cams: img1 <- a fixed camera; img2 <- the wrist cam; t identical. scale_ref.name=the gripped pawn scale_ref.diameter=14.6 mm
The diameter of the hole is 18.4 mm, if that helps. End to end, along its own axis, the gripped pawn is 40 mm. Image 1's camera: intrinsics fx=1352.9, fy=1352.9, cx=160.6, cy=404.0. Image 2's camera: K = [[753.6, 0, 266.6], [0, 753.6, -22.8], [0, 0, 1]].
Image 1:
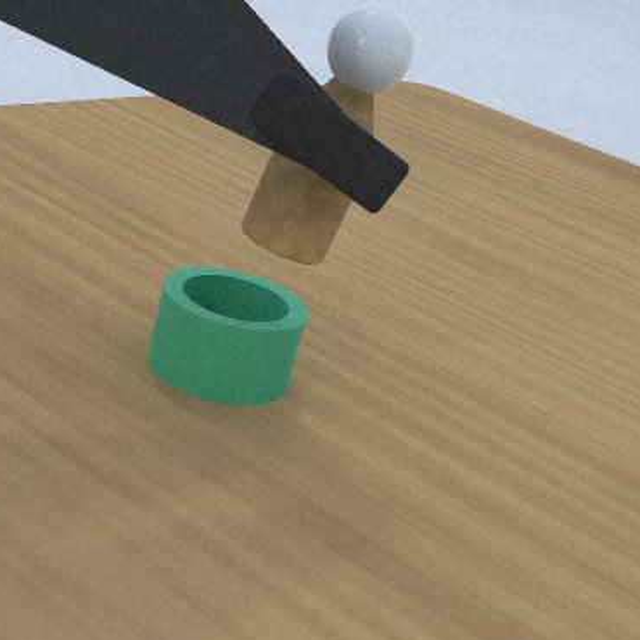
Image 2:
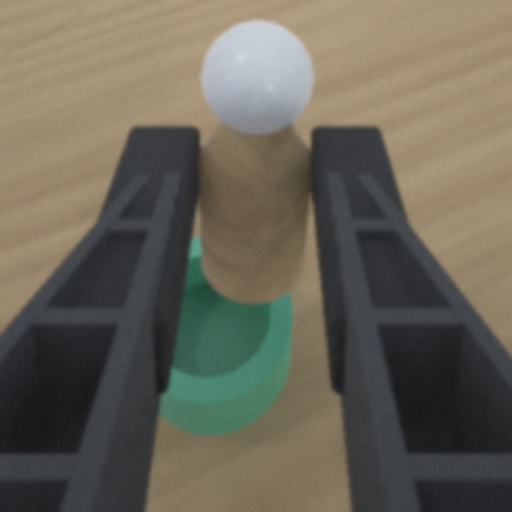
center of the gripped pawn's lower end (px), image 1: [281, 244]
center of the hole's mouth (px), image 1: [235, 297]
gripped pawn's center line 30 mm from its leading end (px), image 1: [361, 69]
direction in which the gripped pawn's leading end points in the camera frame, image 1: [-0.37, 0.84, 0.39]
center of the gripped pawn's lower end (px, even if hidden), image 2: [253, 259]
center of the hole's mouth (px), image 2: [209, 312]
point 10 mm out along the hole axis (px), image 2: [206, 281]
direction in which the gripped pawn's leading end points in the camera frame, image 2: [-0.03, 0.84, 0.54]
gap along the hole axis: 12.6 mm
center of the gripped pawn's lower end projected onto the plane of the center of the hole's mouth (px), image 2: [254, 299]
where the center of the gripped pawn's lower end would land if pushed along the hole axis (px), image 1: [262, 315]
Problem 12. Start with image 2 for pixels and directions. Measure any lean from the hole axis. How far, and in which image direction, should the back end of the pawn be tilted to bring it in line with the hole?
3° to the left
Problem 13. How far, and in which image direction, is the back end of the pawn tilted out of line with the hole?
3° to the right
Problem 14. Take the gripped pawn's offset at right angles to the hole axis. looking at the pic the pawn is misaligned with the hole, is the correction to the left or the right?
to the left
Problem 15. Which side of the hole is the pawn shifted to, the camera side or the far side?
The far side, 1.2 mm.
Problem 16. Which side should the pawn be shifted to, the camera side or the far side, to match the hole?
The camera side, 1.2 mm.
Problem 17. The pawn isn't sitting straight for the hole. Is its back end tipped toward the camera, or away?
Away
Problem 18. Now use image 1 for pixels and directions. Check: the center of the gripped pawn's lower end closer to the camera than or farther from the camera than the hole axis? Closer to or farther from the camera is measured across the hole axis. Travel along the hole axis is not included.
closer
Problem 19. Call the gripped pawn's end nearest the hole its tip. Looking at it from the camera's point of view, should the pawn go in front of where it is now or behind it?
behind
